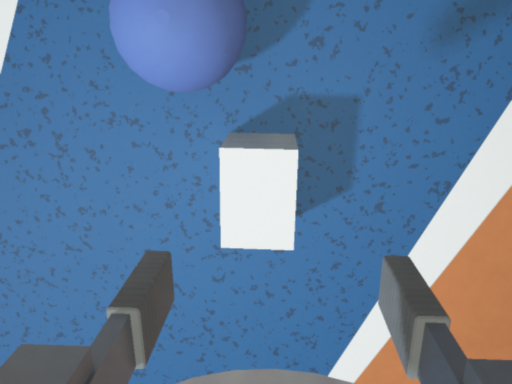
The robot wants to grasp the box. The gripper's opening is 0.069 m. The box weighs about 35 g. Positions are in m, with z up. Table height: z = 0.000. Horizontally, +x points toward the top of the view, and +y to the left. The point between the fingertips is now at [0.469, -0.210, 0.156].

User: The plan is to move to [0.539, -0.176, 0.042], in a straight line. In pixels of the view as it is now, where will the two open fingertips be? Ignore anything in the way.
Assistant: [156, 57] and [281, 57]

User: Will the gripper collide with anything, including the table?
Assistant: Yes
